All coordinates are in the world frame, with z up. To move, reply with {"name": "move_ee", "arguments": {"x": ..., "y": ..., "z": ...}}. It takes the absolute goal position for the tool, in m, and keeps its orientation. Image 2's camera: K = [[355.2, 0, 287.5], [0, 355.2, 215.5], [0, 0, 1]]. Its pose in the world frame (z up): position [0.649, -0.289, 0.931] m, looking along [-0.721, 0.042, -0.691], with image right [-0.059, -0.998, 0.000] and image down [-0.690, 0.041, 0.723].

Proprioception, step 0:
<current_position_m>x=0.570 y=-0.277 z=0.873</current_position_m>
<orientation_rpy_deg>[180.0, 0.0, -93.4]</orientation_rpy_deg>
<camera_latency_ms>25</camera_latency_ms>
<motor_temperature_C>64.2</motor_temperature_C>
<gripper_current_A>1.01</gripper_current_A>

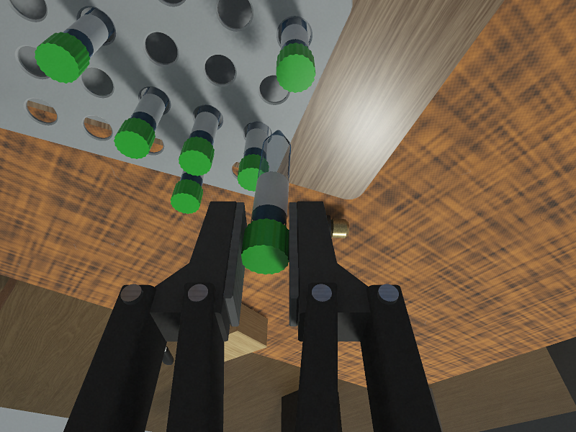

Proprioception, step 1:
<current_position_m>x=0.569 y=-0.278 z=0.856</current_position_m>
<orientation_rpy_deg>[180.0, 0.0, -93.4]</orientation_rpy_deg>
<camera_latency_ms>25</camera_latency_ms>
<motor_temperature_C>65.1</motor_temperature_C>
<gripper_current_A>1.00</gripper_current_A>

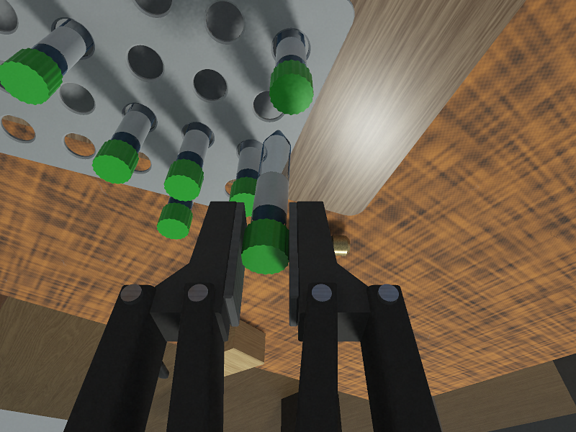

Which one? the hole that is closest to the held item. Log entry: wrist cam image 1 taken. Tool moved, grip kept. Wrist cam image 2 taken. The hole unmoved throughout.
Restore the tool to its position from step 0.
{"name": "move_ee", "arguments": {"x": 0.570, "y": -0.277, "z": 0.873}}

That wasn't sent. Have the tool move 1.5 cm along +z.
{"name": "move_ee", "arguments": {"x": 0.569, "y": -0.278, "z": 0.871}}
